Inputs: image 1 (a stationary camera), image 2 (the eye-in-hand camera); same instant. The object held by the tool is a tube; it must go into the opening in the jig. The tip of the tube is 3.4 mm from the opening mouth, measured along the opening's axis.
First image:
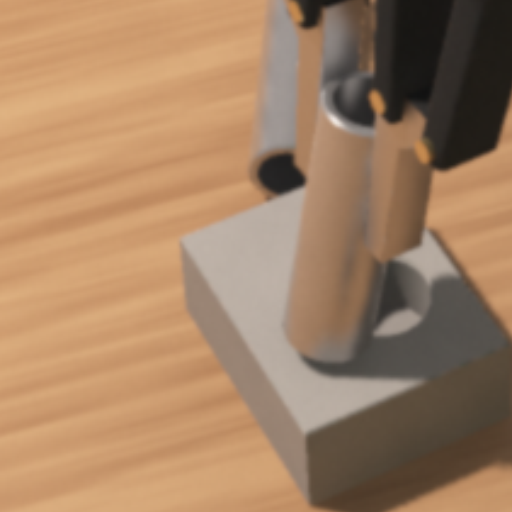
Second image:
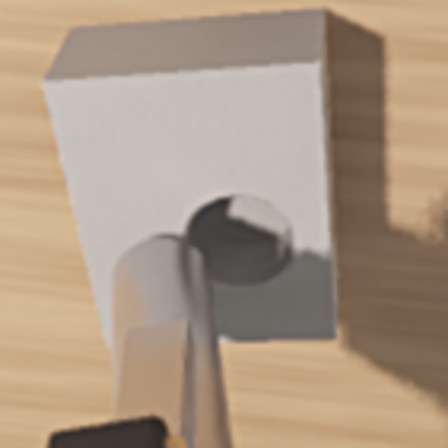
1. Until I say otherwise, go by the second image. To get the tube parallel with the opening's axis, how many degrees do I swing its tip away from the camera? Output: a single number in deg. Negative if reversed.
-3

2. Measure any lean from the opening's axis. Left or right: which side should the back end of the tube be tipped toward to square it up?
Left

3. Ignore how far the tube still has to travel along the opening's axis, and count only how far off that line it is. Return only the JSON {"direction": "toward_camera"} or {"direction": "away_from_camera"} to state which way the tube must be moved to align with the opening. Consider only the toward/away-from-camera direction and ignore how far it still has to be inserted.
{"direction": "toward_camera"}

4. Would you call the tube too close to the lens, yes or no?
No

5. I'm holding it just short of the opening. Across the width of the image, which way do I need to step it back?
To the right.

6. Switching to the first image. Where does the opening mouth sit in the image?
(381, 294)

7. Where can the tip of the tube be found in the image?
(327, 328)

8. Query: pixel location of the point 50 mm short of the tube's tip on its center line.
(361, 148)

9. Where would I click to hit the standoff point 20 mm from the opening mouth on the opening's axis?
(379, 230)

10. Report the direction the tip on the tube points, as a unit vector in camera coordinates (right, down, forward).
[-0.12, 0.81, 0.57]

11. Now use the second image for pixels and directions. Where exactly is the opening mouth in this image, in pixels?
(239, 245)

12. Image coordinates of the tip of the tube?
(160, 280)

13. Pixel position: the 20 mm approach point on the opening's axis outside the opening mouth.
(229, 310)

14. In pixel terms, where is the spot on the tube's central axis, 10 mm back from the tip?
(163, 311)

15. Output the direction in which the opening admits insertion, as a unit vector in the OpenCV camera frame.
[0.11, -0.65, 0.75]

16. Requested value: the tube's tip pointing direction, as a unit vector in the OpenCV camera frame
[-0.08, -0.63, 0.77]

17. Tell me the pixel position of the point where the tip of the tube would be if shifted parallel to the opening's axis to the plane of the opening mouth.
(163, 269)

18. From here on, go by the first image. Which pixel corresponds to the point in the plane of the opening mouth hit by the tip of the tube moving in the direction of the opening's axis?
(328, 339)

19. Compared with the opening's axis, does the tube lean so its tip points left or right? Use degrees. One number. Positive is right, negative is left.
-10
